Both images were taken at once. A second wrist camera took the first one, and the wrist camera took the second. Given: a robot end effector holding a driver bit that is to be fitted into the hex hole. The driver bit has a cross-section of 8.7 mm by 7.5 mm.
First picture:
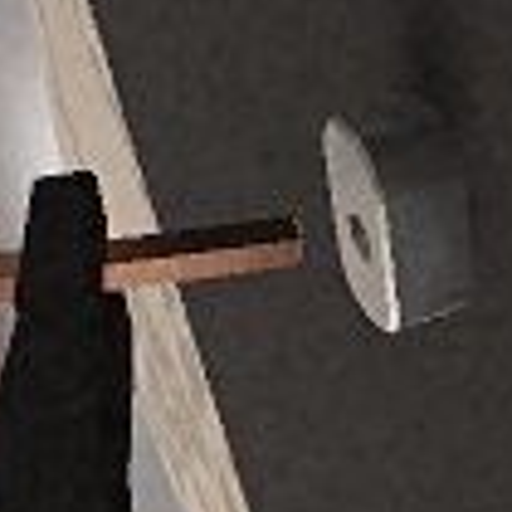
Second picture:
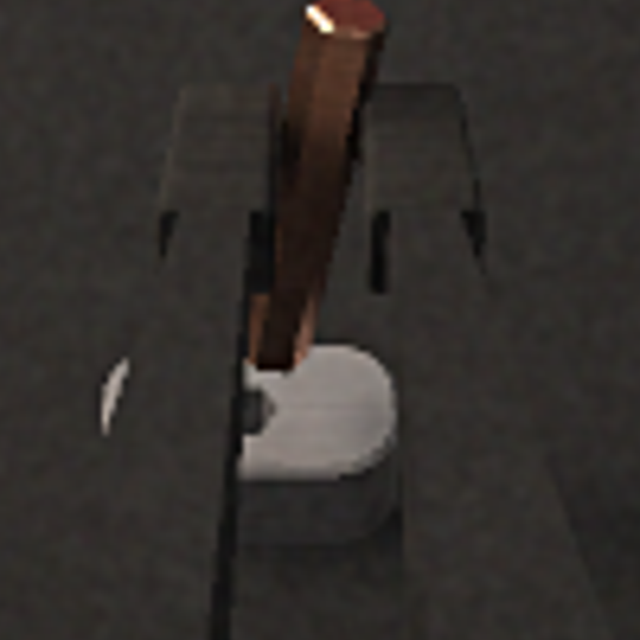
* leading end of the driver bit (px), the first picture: [295, 239]
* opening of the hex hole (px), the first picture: [360, 237]
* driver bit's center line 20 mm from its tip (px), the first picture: [167, 257]
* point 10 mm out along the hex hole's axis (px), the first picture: [301, 258]
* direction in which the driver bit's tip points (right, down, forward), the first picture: [0.97, -0.08, 0.24]
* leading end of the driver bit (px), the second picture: [271, 352]
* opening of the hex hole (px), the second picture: [241, 409]
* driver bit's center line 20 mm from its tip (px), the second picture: [300, 224]
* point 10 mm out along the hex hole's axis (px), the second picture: [238, 353]
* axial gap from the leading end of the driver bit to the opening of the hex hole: 10 mm
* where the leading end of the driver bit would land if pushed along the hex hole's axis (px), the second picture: [273, 411]
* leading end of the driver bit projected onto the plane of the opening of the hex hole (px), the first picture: [358, 218]

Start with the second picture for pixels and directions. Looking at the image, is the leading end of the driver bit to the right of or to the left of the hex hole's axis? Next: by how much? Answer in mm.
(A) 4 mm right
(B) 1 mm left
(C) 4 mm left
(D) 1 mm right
A

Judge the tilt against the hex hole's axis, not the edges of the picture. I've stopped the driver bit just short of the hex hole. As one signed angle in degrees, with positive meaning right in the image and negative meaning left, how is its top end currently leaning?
10°

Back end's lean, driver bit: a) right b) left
a

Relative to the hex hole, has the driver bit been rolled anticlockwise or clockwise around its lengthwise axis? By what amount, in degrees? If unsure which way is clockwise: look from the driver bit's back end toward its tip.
Hard to tell from this view: probably between 21 degrees clockwise and 8 degrees anticlockwise. A closer look or another angle would help.

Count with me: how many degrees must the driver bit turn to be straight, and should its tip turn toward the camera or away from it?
2 degrees, away from the camera.

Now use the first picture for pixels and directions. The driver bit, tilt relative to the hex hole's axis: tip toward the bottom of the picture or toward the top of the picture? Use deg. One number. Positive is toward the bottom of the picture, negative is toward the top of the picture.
10

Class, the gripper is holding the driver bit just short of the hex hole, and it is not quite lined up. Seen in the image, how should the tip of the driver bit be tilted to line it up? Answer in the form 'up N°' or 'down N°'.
up 10°

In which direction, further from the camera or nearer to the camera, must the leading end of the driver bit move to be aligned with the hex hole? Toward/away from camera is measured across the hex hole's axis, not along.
further
